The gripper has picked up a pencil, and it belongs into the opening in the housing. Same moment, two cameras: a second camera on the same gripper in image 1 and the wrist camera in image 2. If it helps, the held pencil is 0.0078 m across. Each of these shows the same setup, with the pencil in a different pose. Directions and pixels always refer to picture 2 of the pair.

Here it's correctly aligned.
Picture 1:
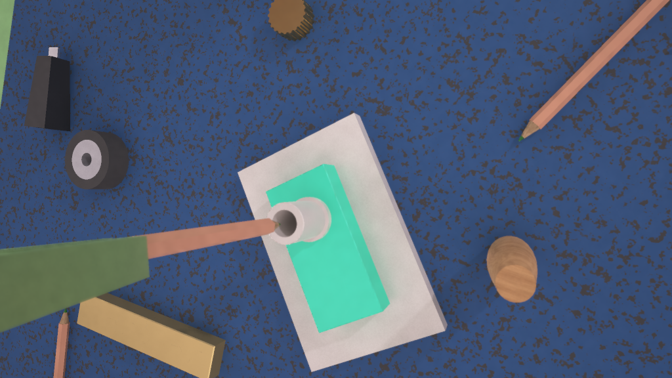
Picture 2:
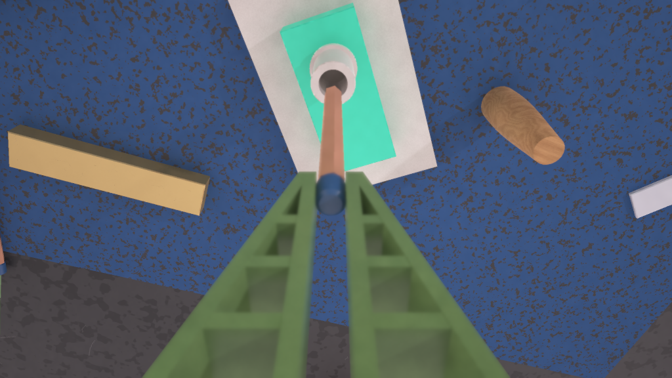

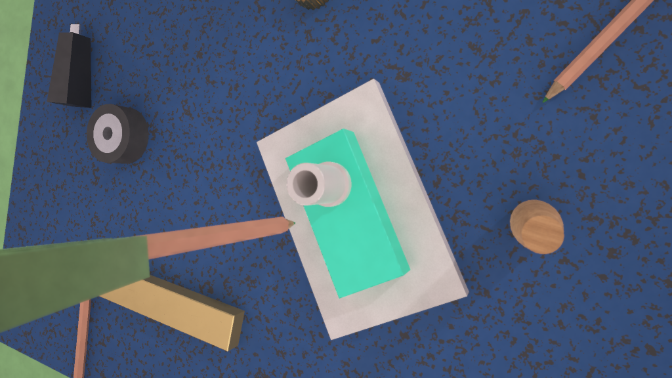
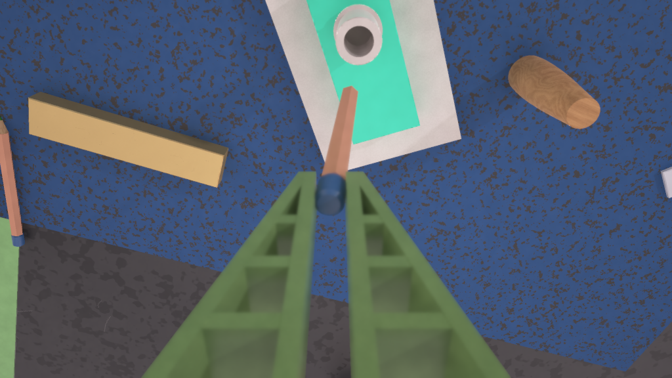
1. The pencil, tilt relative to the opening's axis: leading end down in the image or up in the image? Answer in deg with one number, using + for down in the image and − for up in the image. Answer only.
-0.1

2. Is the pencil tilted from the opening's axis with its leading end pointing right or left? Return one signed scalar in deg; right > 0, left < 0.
3.0

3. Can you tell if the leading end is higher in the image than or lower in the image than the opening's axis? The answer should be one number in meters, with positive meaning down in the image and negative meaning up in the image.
0.0187

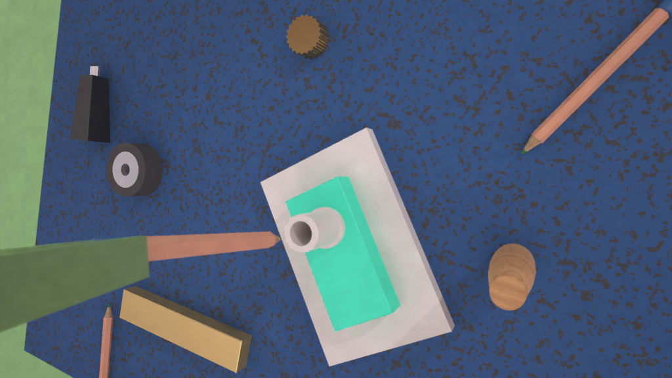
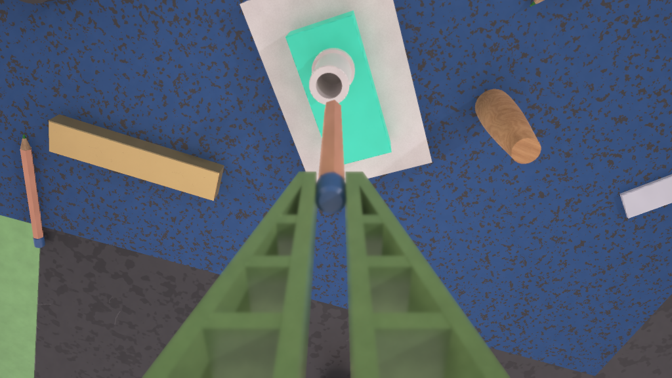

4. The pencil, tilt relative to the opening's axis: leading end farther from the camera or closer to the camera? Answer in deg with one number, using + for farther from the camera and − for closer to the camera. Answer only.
6.0

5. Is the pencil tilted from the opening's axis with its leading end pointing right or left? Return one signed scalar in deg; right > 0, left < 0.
-2.5

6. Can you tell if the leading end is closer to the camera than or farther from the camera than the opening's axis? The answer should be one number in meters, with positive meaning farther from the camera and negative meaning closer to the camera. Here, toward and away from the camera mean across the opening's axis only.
-0.0016

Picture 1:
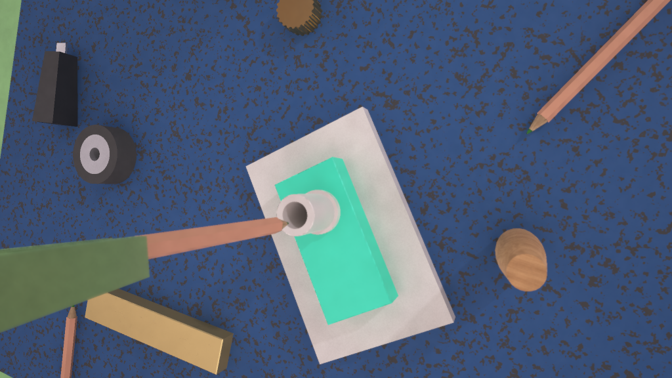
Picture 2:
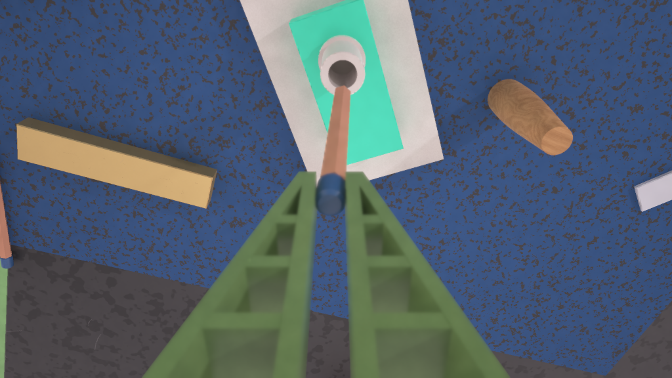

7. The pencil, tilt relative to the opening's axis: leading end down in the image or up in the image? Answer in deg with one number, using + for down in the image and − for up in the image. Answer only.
-0.1

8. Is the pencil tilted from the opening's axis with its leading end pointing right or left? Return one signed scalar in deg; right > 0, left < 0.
2.6

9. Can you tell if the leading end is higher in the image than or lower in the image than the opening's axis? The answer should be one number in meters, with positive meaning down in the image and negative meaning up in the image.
0.0034

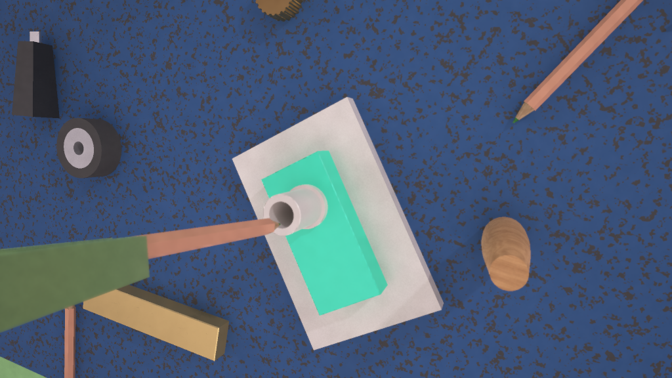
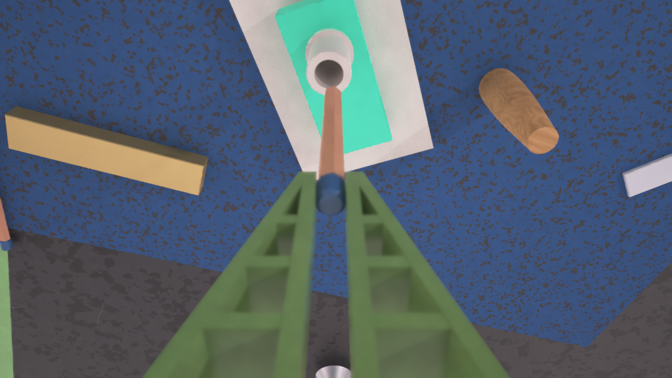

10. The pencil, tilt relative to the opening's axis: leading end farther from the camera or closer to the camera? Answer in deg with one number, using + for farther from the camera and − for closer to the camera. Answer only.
5.5

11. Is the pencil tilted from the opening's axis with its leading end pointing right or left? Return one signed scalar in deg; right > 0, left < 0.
0.2

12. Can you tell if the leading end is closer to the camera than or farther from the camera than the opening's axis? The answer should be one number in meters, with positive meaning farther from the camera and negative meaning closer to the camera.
0.0037

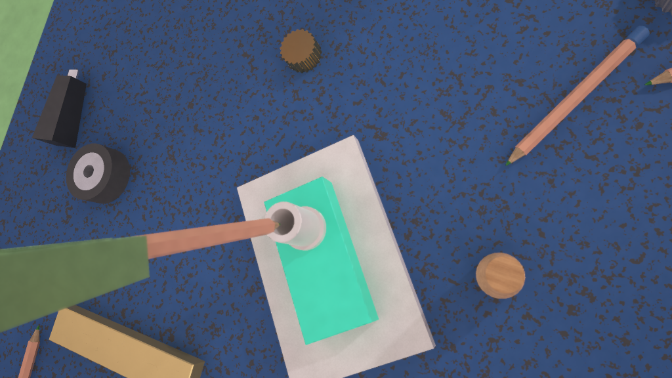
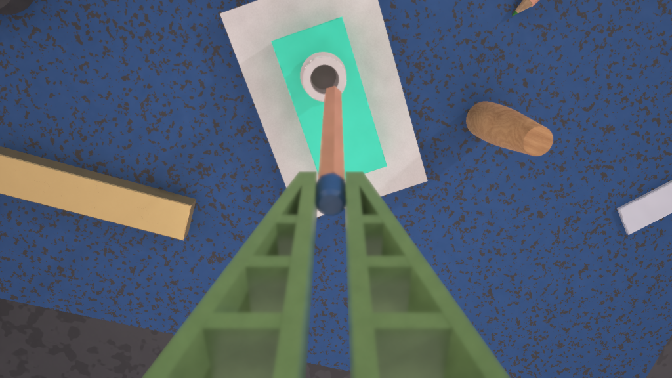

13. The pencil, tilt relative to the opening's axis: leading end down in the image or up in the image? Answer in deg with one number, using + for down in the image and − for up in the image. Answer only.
-11.0

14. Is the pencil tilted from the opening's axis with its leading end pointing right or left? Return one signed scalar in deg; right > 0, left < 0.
2.8

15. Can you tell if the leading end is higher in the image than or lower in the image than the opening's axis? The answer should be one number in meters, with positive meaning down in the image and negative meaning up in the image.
0.0027
